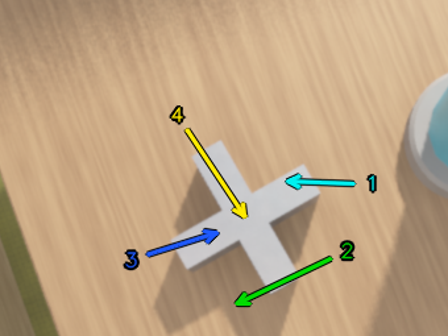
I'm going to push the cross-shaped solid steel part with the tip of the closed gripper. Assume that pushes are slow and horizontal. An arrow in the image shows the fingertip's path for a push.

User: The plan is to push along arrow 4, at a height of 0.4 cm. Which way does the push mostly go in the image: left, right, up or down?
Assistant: down

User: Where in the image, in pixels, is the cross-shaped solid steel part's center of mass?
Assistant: (246, 220)

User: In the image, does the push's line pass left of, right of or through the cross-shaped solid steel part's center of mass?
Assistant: Through it

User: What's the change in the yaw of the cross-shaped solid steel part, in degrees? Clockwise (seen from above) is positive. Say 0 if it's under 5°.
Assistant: 0
